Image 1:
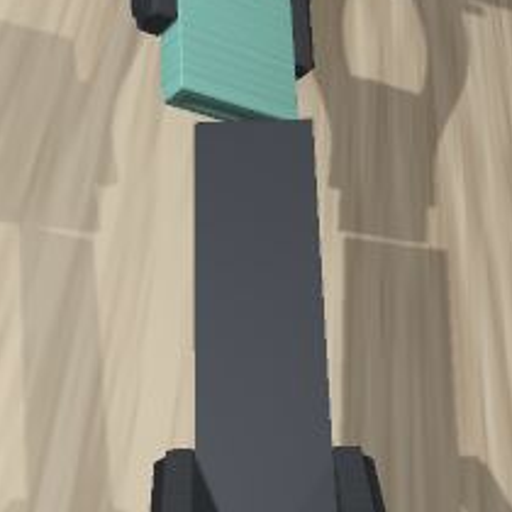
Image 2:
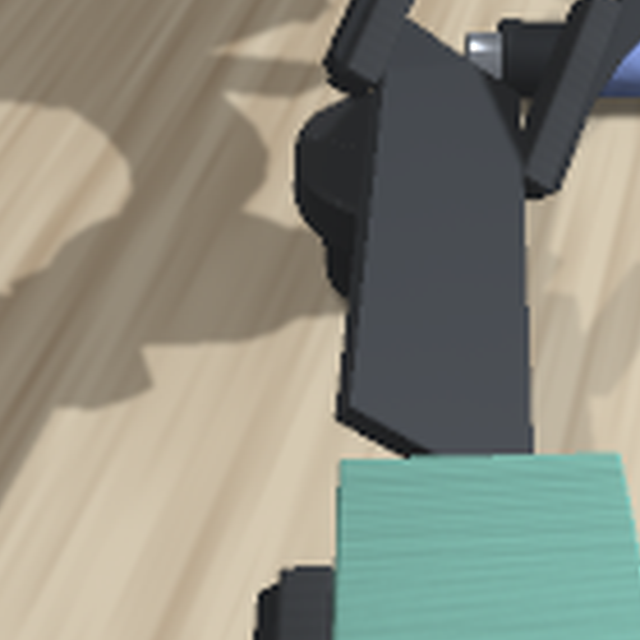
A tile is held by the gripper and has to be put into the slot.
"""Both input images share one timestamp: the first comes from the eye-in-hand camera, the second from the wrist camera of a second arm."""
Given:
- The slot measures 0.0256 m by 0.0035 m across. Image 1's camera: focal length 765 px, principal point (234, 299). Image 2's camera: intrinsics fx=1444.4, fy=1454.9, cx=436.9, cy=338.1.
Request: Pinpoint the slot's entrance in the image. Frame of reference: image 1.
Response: (232, 114)
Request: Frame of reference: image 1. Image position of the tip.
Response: (253, 123)
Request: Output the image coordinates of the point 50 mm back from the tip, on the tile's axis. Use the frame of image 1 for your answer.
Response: (260, 353)
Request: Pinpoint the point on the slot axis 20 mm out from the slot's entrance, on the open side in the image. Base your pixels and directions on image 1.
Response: (236, 203)
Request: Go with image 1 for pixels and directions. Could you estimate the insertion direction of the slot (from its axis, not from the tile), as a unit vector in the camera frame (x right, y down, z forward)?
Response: [-0.04, -0.97, 0.24]
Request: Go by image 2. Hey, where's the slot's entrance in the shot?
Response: (479, 481)
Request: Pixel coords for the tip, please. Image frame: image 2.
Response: (437, 466)
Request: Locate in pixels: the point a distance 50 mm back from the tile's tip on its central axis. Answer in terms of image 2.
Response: (446, 203)
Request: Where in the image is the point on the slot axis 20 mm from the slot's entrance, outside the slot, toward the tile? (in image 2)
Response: (470, 367)
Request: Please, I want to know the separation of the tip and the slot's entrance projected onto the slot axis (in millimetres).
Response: 1.5 mm
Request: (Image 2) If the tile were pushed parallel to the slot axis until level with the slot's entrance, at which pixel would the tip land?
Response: (437, 475)
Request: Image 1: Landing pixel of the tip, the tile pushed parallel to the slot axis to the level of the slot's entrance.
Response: (252, 117)
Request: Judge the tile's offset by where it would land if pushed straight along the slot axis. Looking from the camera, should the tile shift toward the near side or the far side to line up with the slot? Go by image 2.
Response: Far side
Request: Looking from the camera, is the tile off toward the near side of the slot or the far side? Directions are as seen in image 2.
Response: Near side
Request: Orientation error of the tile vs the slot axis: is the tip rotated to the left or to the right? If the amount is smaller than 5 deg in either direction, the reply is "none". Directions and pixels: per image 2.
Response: none
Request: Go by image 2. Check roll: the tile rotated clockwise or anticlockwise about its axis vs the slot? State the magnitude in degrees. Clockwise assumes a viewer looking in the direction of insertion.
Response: Anticlockwise, 37.2 deg
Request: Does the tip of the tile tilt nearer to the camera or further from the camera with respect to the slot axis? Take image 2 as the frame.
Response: Further
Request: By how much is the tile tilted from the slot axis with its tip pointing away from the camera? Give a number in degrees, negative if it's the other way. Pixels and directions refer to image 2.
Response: 2.5
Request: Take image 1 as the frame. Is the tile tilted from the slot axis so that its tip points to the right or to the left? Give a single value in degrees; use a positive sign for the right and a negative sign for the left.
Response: 1.0
